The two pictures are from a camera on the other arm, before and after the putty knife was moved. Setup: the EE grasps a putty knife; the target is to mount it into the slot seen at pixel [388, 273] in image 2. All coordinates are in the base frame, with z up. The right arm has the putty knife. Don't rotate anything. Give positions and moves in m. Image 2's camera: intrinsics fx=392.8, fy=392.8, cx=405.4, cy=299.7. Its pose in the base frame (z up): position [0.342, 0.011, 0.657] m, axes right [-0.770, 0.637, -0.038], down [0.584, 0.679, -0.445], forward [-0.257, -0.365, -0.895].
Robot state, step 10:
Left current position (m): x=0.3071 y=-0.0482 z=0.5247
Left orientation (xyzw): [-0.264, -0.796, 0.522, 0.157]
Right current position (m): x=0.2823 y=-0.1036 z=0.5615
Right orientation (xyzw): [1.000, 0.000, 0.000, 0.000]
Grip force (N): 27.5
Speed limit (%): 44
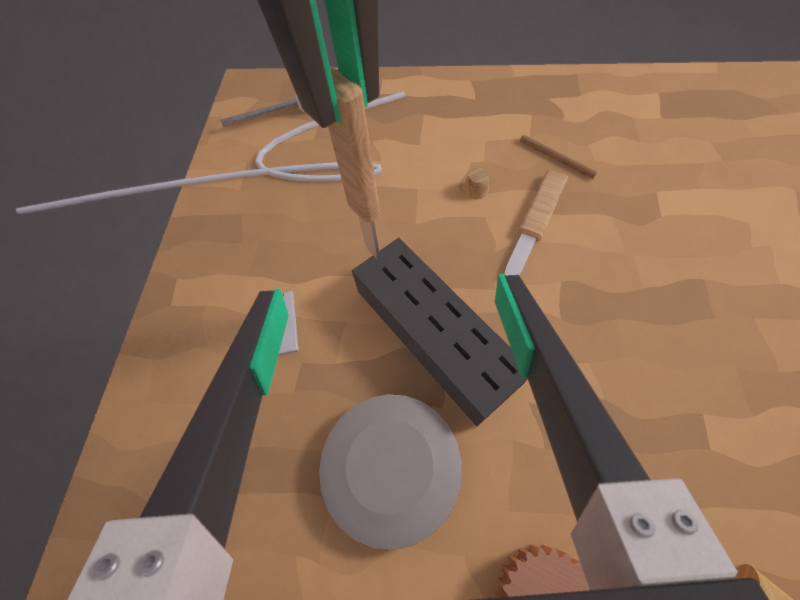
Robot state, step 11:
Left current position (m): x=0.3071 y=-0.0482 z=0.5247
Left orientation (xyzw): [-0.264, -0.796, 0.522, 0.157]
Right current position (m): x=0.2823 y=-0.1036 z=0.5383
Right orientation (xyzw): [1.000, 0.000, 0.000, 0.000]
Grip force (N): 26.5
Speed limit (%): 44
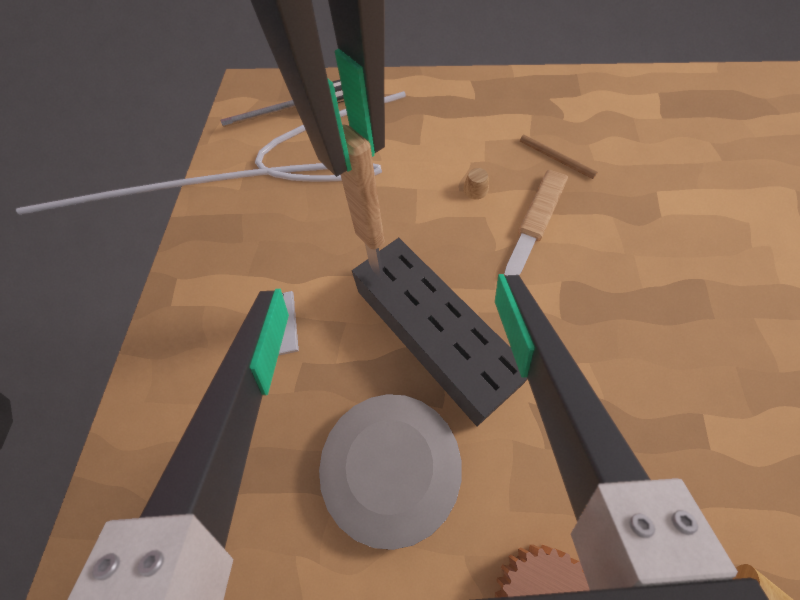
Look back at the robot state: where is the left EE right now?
x=0.3071 y=-0.0482 z=0.5247

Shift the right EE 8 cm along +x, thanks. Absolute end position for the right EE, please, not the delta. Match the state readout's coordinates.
x=0.3623 y=-0.1036 z=0.5383
